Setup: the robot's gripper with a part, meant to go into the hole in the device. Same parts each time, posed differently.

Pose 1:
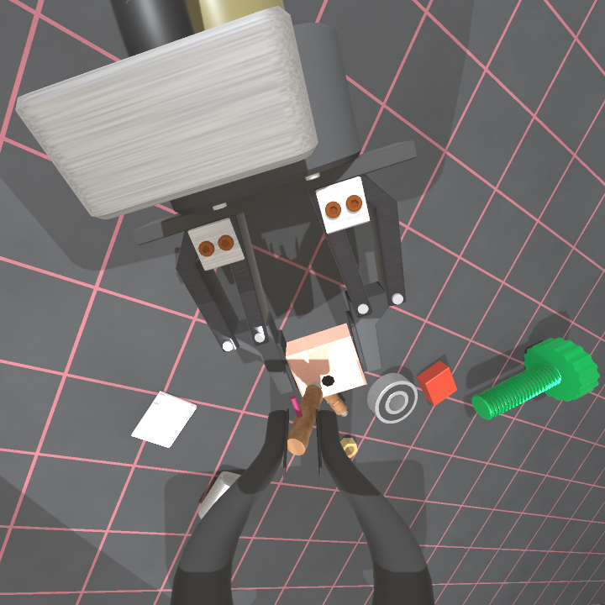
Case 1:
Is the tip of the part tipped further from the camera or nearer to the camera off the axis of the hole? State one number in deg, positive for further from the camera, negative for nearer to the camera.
-4.6

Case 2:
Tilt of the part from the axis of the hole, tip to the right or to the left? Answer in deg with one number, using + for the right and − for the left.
15.6

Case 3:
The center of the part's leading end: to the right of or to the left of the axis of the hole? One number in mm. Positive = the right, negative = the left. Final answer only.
-5.5

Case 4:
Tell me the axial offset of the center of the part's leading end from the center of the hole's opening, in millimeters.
0.7 mm

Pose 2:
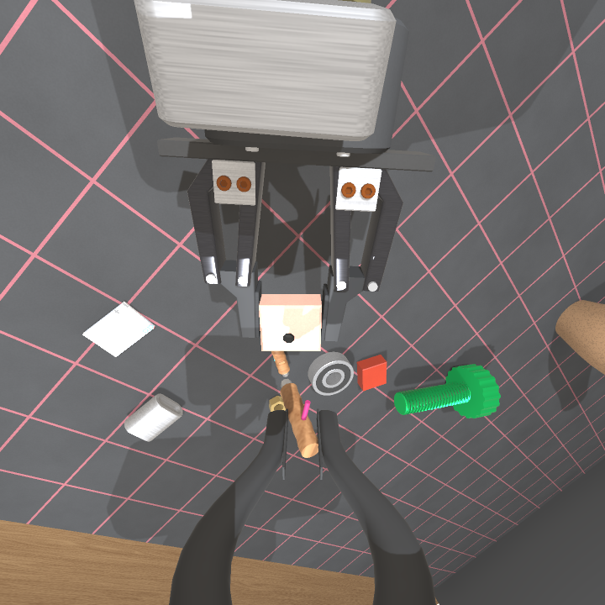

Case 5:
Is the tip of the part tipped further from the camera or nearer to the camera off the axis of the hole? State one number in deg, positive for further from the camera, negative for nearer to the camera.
-7.7

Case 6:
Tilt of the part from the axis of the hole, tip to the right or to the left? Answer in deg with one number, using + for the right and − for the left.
-18.5

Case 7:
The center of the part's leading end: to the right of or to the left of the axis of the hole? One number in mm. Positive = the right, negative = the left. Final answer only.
0.0

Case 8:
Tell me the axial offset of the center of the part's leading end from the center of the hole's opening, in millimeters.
23.9 mm

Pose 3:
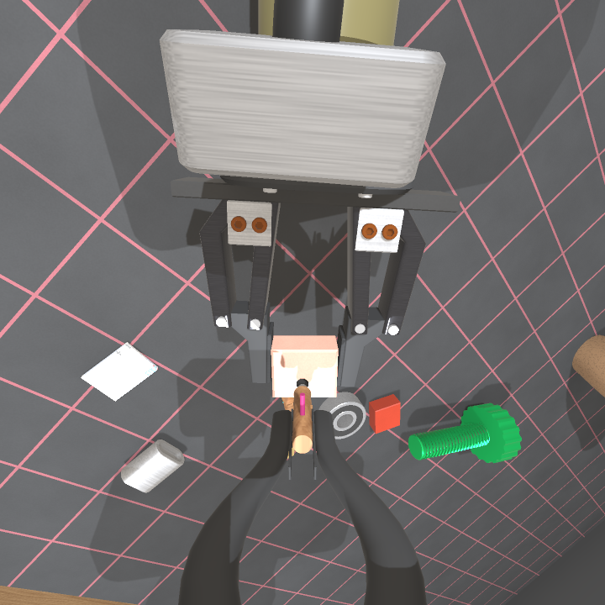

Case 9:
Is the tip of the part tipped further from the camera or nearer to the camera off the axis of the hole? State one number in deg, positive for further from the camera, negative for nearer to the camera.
0.0

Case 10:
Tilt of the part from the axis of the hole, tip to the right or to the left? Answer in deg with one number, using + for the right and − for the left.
0.0

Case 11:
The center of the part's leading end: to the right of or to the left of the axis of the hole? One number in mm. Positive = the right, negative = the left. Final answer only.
0.0

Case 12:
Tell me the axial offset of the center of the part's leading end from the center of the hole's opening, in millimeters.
3.1 mm

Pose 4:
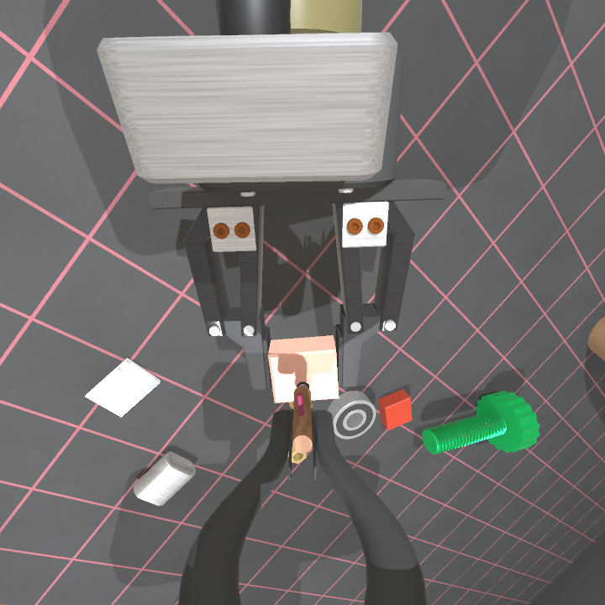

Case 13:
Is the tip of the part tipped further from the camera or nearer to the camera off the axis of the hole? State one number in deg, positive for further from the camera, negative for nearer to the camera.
0.0

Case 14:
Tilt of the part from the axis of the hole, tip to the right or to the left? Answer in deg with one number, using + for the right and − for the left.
0.1

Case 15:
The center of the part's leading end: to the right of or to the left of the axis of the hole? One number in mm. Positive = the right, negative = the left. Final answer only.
-0.2

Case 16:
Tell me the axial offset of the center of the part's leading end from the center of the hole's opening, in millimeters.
0.2 mm
